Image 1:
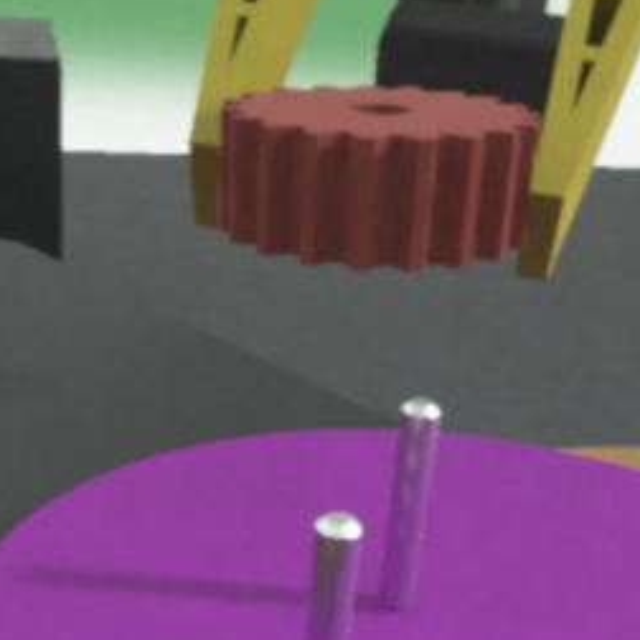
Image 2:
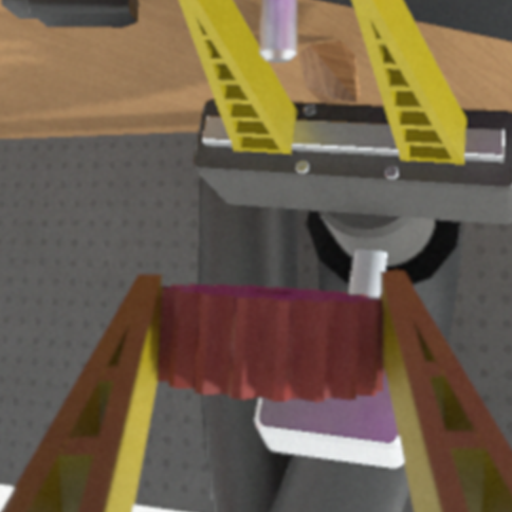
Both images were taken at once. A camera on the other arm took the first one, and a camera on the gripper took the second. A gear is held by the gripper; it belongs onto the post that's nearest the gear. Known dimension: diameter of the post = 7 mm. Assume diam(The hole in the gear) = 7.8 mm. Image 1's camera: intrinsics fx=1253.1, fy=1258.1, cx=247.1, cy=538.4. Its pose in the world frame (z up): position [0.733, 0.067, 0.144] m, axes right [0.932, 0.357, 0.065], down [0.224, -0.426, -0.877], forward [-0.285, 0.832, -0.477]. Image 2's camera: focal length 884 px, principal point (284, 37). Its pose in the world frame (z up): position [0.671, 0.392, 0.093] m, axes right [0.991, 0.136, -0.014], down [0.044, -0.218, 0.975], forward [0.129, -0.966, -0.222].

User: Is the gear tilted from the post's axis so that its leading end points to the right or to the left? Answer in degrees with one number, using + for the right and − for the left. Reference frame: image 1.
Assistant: 2
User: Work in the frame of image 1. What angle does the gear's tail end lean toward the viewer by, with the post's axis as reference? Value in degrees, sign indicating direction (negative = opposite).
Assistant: 0
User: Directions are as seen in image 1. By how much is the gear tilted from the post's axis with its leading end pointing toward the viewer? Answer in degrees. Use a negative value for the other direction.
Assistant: 0
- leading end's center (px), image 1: (371, 229)
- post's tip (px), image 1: (339, 518)
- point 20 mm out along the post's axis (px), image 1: (354, 391)
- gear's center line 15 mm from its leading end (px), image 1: (379, 110)
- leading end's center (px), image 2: (273, 292)
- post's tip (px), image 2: (278, 60)
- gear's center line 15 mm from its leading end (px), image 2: (268, 380)
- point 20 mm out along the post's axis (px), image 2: (276, 165)
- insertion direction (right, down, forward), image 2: [0.01, -0.97, 0.22]
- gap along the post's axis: 42.8 mm
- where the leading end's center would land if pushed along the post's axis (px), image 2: (277, 60)
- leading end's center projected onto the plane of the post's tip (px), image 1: (338, 517)
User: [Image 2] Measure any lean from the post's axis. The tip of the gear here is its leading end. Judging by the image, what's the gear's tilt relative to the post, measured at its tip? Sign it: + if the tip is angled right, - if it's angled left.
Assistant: 2°
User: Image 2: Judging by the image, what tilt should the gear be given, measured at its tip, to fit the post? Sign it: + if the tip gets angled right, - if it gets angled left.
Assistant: -2°
